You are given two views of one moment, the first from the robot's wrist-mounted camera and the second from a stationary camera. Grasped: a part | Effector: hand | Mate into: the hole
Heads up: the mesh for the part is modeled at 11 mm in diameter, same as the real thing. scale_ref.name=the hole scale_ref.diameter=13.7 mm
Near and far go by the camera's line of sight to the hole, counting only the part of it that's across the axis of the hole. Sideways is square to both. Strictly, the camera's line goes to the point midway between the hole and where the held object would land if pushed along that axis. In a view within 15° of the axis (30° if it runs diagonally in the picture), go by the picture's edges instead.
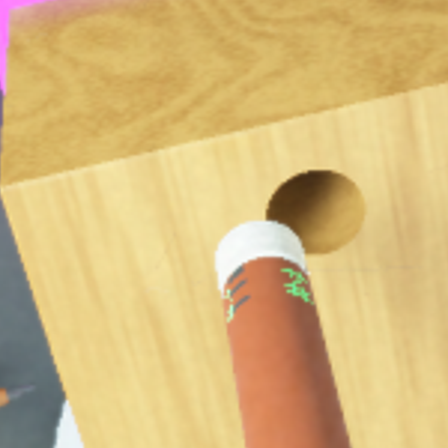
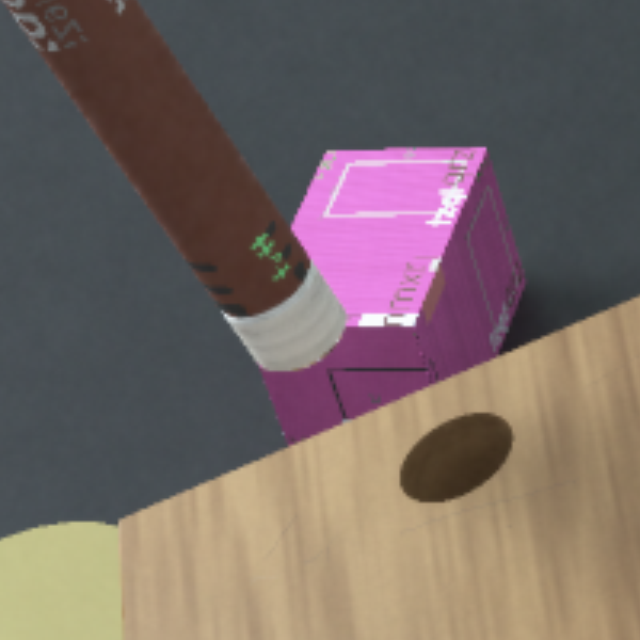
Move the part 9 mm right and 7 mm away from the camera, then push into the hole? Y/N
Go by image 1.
Yes. It's already straight, so go ahead.
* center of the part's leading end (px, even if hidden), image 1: (258, 253)
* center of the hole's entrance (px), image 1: (315, 213)
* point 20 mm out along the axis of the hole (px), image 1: (338, 292)
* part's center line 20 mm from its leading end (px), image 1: (277, 345)
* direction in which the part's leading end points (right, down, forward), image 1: [0.00, -0.53, 0.85]
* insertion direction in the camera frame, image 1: [0.00, -0.52, 0.85]
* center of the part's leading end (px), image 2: (305, 341)
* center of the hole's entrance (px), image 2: (456, 457)
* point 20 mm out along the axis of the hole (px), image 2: (370, 326)
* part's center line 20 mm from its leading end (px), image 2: (212, 206)
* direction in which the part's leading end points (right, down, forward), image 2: [0.32, 0.62, 0.72]
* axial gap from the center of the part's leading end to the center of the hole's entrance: 17 mm
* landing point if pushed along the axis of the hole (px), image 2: (379, 452)
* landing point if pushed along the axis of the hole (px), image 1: (244, 187)
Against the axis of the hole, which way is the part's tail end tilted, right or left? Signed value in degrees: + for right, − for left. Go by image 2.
-1
